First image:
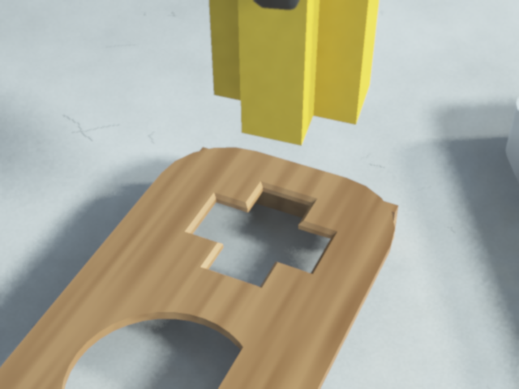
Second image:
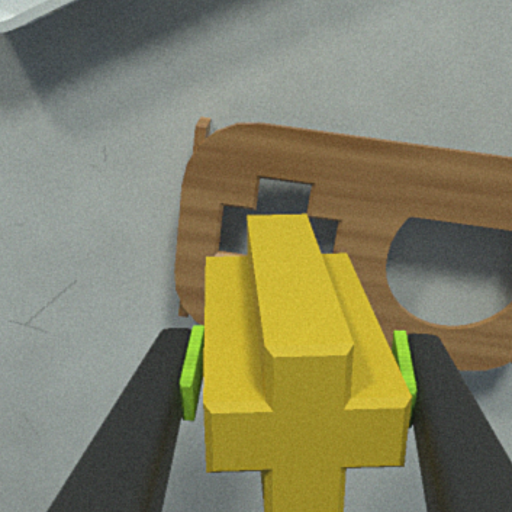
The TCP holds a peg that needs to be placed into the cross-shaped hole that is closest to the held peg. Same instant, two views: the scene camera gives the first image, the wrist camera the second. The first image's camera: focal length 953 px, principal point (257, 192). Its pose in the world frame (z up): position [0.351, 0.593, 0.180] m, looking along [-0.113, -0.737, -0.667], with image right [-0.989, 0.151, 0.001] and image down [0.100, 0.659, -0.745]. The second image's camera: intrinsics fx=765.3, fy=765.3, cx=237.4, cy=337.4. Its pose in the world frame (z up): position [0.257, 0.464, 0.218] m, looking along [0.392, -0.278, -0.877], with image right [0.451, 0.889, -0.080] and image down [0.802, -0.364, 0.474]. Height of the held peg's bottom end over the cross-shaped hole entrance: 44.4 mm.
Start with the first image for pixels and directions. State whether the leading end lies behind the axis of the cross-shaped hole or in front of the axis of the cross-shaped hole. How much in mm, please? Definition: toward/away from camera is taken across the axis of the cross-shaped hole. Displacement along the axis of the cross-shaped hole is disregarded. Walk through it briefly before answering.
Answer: The first image: leading end at (292, 94), cross-shaped hole at (261, 231)
The second image: leading end at (275, 279), cross-shaped hole at (277, 238)
Let g be the gap along the axis, d the offset away from the first image's camera, and s the offset to the right in the first image
s ≈ 6.6 mm
In the first image it looks 29.6 mm out along the axis: 0.72 g + 0.7 d - 0.01 s = 29.6
In the second image it looks 0.6 mm across the axis (right is positive): -0.94 d - 0.35 s = 0.6
Solving: g = 44.2 mm, d = -3.1 mm
Answer: 3.1 mm in front
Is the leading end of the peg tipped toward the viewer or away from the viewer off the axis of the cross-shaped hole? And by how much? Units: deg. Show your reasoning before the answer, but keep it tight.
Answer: Leading end at (292, 94)
20 mm back along its center line: (294, 20)
If it were straight, that would be at (294, 13)
The difference has a component of 6.1 px toward the viewer
At about 2.63 px/mm, that's 6.1 / 2.63 = 2.3 mm
Its tail end leans asin(2.3 / 20) = 7° that way, so its leading end points away from the viewer
Answer: 7° away
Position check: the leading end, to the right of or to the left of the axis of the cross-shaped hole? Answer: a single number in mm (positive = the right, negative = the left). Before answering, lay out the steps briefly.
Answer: Leading end at (292, 94), cross-shaped hole at (261, 231)
Gap along the axis ≈ 44.4 mm
Pushed straight in, it lands at (287, 240)
Its miss has a component of 26.5 px to the right
Scale that way ≈ 4.03 px/mm
Offset = 26.5 / 4.03 = 6.6 mm
Answer: +6.6
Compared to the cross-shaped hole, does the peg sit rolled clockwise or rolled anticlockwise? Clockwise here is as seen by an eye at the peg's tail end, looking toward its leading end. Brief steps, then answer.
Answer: Across its leading end, its midline runs from (228, 81) to (357, 107)
Matched to the cross-shaped hole, that would run from (231, 75) to (354, 113)
So it's rolled about 8° anticlockwise
Answer: anticlockwise
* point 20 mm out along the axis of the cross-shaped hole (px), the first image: (261, 170)
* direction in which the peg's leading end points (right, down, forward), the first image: [0.01, 0.66, 0.75]
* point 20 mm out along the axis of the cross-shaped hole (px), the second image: (274, 266)
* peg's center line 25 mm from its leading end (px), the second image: (285, 328)
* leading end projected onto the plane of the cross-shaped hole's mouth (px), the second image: (281, 214)
